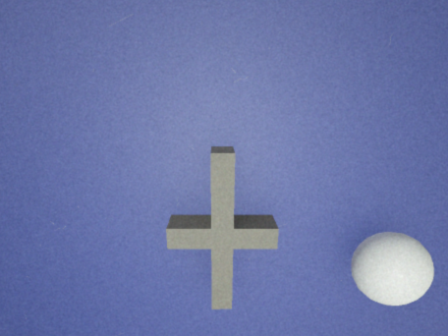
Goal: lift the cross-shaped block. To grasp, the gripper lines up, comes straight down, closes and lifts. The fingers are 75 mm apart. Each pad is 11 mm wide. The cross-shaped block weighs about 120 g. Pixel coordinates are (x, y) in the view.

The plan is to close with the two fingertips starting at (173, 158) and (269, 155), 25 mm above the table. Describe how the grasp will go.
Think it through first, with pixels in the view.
Way in: clear.
The fingers overlap it by 8 mm from their tips.
Width at the pads: 18 mm
Once gripped, the pads press on it head-on.
Weight: about 120 g
Center of mass: (222, 231), 68 mm horizontally from the middle of where it's gripped
The pads can hold that.
Answer: It's held firmly, and lifts cleanly.
